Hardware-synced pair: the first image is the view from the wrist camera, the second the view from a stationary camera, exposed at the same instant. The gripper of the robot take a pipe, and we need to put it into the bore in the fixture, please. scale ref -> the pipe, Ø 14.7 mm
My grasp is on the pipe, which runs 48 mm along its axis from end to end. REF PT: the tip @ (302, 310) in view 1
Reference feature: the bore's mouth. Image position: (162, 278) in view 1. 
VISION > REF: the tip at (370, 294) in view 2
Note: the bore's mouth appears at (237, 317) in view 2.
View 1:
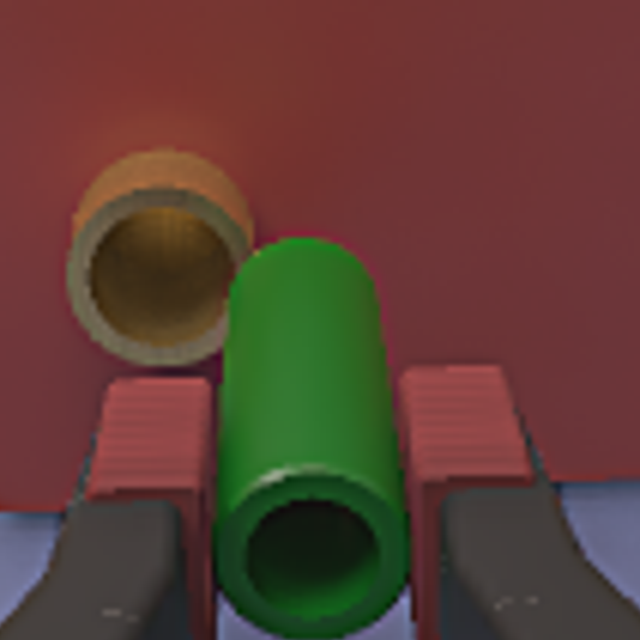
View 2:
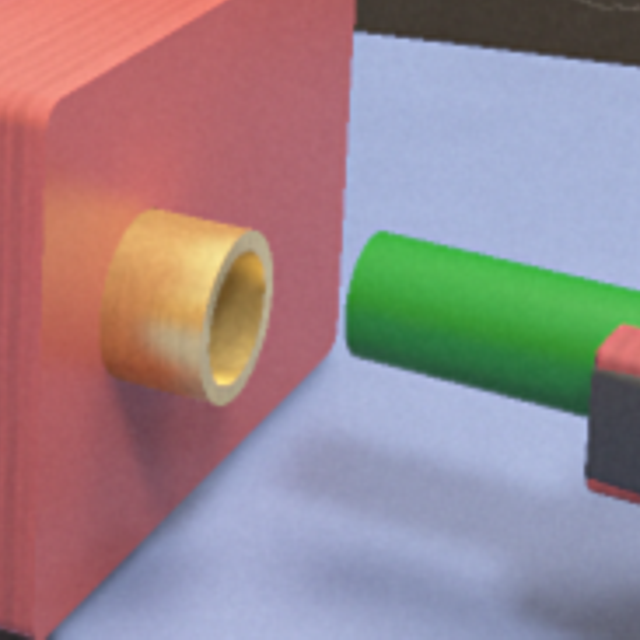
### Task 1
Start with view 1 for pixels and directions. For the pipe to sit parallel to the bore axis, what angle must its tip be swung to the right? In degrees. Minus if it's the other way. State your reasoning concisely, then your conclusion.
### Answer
Tip at (302, 310)
30 mm back along its center line: (308, 449)
If it were straight, that would be at (323, 448)
The difference has a component of 15.3 px to the left
At about 12.34 px/mm, that's 15.3 / 12.34 = 1.2 mm
Its tail end leans asin(1.2 / 30) = 2° that way, so its tip points to the right
Answer: -2

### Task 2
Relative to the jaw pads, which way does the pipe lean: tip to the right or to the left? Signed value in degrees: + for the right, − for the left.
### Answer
0
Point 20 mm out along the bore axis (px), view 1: (158, 356)
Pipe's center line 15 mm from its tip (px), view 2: (494, 324)
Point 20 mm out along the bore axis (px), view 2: (407, 357)
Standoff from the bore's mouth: 10.4 mm
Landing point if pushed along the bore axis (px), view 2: (286, 275)
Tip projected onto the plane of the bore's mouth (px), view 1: (297, 272)
